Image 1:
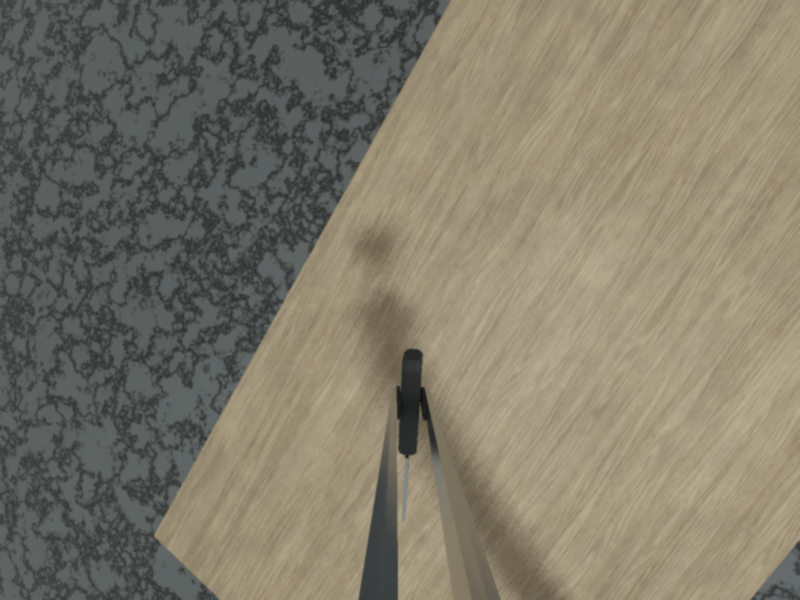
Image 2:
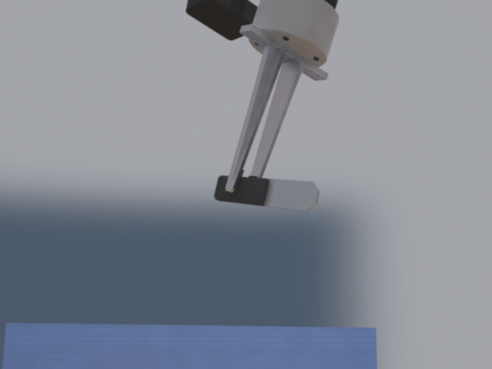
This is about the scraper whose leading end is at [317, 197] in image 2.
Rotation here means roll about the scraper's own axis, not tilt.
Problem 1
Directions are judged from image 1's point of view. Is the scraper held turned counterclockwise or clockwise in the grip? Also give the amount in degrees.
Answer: 7° clockwise
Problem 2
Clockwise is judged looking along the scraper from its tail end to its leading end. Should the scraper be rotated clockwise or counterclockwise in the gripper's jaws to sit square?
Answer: Counterclockwise
